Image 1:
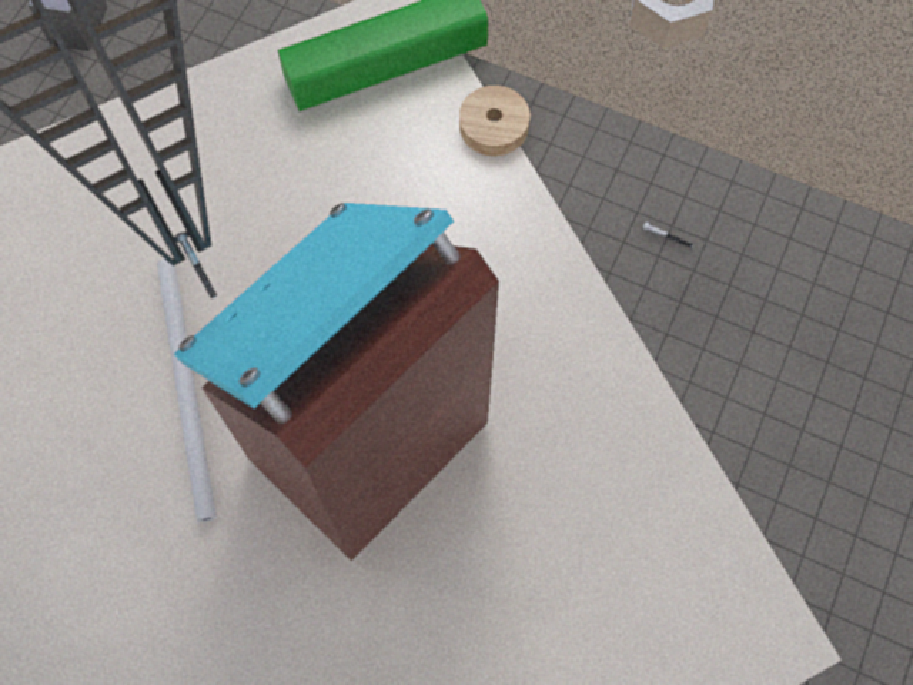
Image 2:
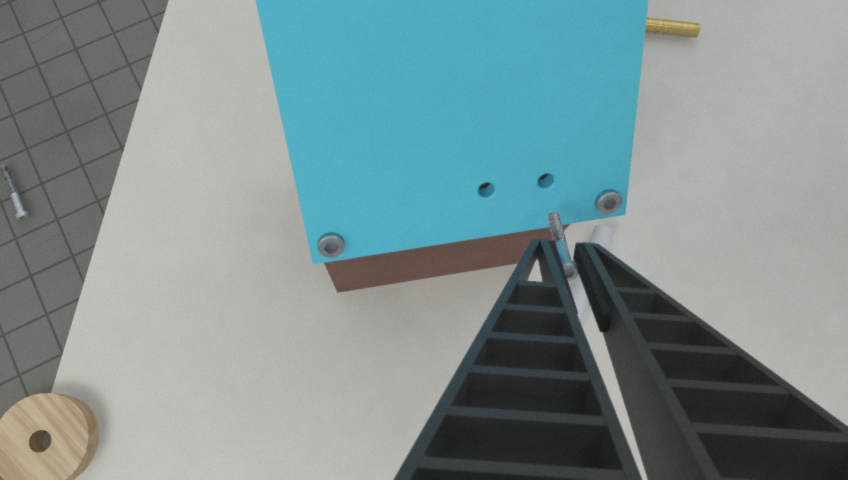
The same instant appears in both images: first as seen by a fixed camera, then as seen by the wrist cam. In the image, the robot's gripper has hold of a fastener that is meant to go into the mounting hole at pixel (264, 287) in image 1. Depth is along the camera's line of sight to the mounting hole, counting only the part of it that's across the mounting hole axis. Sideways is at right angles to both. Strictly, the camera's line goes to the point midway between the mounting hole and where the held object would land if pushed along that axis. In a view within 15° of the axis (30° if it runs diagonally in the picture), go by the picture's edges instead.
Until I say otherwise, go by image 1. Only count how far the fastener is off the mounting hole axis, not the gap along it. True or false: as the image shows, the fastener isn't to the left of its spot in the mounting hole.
False
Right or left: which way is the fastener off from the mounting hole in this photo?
It's off to the left.
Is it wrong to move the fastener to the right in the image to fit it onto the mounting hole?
No
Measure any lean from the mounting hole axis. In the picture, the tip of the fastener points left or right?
left
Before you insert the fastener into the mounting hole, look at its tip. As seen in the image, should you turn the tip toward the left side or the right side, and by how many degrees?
The right side, 11 degrees
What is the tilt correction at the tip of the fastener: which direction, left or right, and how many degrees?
Right, 11°
